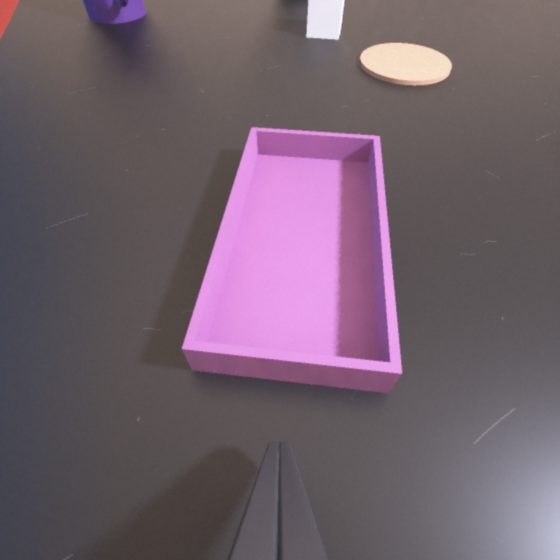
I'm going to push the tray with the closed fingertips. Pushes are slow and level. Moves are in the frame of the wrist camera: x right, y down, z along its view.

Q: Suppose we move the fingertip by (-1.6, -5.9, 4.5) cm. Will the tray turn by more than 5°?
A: Yes.

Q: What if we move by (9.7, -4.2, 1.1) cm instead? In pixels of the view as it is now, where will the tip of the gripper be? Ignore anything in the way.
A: (534, 327)

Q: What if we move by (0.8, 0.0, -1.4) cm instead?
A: (306, 474)

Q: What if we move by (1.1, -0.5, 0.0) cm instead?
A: (311, 437)
